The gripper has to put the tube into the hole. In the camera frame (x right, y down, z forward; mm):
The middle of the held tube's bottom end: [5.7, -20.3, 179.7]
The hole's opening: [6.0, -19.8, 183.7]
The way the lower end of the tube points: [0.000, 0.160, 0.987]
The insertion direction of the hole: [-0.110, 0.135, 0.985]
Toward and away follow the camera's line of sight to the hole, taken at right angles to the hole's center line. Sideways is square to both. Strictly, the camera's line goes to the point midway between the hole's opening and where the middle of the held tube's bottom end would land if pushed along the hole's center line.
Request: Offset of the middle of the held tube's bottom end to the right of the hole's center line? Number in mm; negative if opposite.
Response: -1

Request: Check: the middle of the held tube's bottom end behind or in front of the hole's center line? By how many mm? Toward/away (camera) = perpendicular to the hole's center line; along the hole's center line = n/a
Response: in front, 1 mm

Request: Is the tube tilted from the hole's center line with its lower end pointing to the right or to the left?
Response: right
